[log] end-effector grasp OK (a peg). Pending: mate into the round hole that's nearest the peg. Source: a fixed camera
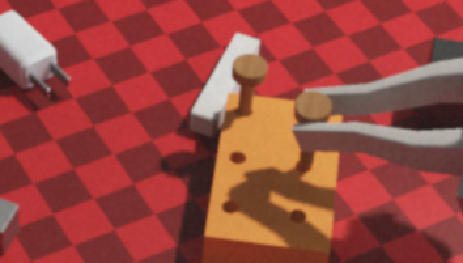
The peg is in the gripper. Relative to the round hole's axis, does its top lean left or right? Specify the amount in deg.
Left, 2 degrees
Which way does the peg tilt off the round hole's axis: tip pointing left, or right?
Right
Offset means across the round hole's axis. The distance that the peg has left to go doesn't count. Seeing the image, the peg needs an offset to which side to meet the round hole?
The left
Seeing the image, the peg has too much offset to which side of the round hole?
The right
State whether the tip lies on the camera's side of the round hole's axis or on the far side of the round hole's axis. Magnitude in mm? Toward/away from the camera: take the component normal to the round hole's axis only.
Camera's side, 2.0 mm
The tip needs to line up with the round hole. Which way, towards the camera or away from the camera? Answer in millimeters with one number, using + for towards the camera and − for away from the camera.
-2.0
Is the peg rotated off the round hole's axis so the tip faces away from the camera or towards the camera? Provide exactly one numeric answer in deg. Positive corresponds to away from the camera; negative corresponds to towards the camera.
+6
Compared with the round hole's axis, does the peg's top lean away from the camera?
No
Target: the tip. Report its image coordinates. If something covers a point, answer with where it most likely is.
(306, 161)
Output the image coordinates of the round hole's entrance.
(303, 166)
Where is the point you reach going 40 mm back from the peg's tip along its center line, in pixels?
(312, 106)
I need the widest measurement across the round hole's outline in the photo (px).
17 px
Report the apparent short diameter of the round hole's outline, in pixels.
13 px
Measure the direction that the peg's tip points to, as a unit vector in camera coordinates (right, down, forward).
[0.01, 0.53, 0.85]
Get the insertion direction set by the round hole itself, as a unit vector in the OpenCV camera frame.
[-0.04, 0.61, 0.79]
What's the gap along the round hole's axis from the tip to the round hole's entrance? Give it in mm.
5.7 mm
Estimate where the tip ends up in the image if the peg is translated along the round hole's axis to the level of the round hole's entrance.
(304, 169)
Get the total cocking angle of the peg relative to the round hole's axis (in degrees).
6 degrees
